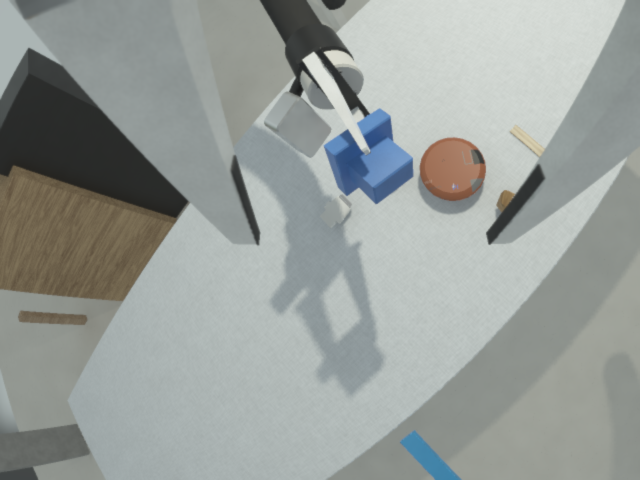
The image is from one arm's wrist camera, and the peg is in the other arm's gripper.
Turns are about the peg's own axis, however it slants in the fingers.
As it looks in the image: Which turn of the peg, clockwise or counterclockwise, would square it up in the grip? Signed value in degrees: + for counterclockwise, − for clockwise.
19
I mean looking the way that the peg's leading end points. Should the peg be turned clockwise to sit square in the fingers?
yes
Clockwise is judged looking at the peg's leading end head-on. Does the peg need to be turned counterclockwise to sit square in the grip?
yes
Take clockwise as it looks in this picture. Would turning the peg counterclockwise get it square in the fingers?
yes
